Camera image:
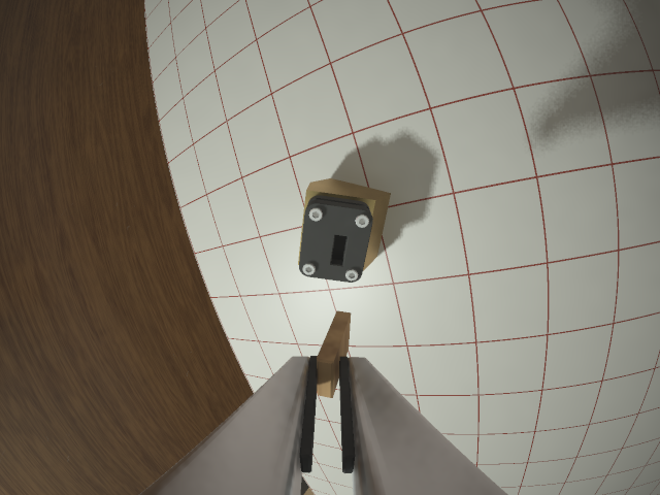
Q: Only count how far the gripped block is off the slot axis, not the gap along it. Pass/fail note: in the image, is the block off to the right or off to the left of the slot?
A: Off to the right

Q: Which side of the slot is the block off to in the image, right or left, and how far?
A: Right, 1.4 mm

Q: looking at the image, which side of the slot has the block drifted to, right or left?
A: right

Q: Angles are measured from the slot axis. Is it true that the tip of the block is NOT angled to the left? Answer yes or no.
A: yes

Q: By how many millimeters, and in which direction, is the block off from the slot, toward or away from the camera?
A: 2.2 mm toward the camera

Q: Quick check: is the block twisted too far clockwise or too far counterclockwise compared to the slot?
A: counterclockwise

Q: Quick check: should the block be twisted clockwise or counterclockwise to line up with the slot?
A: clockwise

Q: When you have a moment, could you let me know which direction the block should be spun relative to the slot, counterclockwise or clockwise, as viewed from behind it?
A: Clockwise
